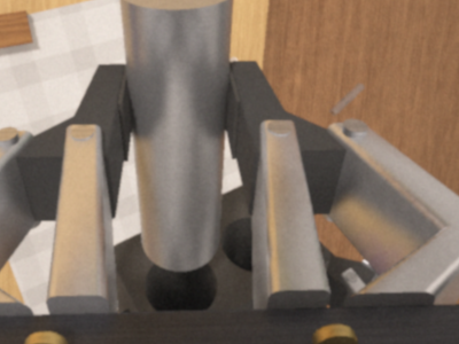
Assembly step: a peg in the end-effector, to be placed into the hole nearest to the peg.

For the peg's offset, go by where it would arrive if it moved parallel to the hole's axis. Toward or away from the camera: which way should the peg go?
Toward the camera
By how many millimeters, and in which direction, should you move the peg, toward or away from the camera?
2 mm toward the camera
